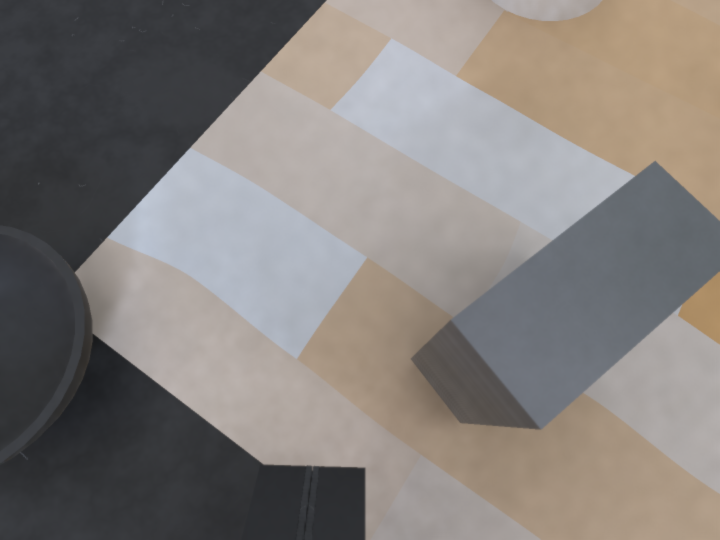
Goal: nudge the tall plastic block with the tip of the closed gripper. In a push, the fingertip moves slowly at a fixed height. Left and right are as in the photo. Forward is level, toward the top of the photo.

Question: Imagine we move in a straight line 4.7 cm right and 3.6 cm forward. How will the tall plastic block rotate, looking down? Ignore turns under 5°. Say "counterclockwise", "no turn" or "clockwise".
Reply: no turn

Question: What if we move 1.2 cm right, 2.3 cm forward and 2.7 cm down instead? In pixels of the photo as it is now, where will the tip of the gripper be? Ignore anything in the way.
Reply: (356, 405)

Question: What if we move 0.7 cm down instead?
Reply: (315, 486)

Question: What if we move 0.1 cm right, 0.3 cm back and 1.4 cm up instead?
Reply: (313, 515)

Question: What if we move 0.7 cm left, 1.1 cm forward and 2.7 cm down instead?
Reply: (299, 443)
